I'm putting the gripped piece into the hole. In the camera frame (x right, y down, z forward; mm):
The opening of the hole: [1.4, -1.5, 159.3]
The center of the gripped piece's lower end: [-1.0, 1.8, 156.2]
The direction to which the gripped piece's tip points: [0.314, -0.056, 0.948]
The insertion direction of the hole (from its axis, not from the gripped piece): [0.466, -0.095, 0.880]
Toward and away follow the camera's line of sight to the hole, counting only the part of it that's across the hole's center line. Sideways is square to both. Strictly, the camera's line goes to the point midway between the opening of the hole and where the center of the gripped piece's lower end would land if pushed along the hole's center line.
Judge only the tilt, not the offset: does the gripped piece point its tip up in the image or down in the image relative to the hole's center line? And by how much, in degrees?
0 deg
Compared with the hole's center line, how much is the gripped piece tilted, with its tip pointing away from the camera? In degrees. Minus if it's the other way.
10
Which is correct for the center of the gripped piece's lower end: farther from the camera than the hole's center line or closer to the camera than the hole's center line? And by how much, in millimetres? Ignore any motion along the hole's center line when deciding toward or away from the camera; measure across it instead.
1 mm farther
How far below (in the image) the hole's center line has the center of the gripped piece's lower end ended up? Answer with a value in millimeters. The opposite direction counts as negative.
3
